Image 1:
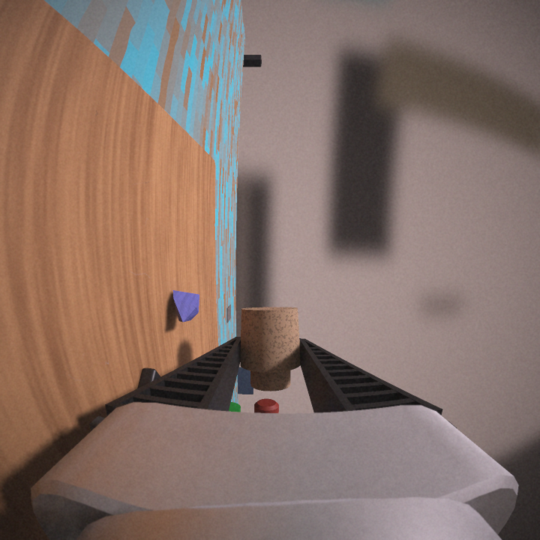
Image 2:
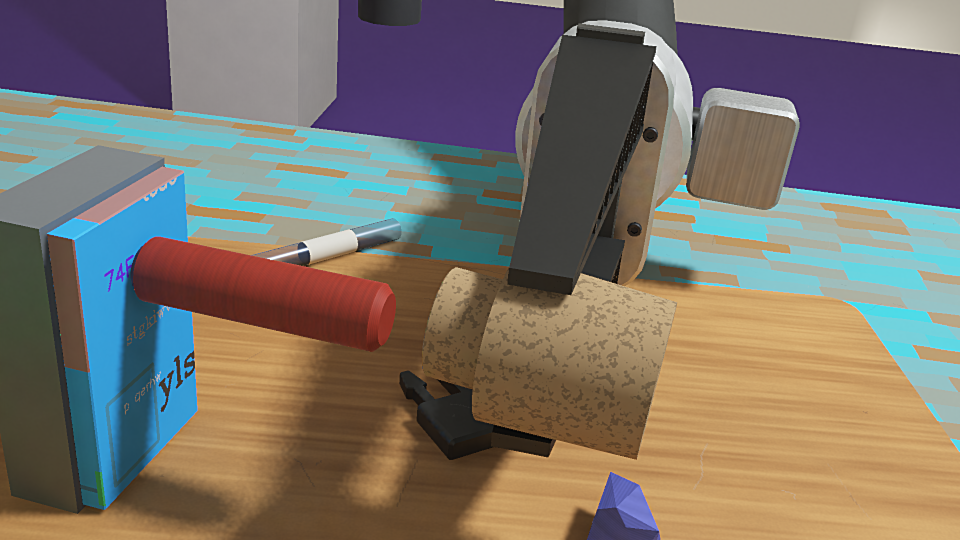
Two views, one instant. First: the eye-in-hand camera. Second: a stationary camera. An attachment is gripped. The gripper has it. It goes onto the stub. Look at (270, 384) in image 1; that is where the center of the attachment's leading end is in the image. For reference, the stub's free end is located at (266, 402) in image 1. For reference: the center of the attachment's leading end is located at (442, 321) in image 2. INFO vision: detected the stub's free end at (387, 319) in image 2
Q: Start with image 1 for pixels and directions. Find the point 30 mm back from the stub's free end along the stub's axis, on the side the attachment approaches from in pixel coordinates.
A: (267, 361)
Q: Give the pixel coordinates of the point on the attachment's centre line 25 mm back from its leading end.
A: (270, 348)
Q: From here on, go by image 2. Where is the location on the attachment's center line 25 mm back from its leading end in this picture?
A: (545, 350)
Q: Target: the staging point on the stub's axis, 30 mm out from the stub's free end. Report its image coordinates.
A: (510, 345)
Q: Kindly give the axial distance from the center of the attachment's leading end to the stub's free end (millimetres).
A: 13.4 mm
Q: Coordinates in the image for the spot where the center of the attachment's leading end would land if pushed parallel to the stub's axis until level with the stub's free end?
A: (387, 310)
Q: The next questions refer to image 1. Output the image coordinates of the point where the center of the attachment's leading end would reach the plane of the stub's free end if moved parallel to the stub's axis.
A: (270, 402)
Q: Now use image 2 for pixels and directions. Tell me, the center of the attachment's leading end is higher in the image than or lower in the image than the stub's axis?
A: Higher
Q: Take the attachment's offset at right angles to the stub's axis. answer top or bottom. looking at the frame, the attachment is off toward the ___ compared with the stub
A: top
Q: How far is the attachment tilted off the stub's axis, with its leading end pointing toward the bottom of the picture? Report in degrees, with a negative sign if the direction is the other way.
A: -3
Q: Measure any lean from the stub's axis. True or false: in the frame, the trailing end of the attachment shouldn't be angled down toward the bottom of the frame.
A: True
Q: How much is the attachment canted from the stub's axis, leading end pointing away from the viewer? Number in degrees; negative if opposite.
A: +2
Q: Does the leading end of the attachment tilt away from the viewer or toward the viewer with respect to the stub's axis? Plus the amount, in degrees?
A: Away, 2°
